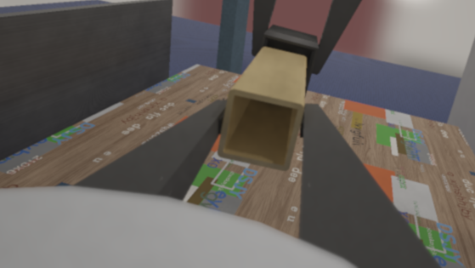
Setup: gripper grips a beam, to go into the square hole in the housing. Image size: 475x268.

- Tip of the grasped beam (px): (279, 73)
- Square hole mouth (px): (284, 68)
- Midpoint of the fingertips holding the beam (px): (268, 107)

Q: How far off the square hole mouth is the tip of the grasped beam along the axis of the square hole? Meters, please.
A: Can't tell exactly from this far: about 0.0000 to 0.0120 m. A closer look would settle it.
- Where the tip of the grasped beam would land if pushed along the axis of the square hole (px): (281, 69)
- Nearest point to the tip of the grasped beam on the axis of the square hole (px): (283, 71)

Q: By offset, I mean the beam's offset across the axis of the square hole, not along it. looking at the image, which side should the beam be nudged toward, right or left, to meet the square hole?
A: right

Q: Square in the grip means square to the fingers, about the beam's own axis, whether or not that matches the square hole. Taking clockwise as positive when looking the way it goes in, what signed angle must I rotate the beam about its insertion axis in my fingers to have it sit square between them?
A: -11°

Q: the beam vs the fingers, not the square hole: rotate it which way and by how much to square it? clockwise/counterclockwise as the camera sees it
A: counterclockwise, 11°

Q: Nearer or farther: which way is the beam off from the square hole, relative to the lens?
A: Farther
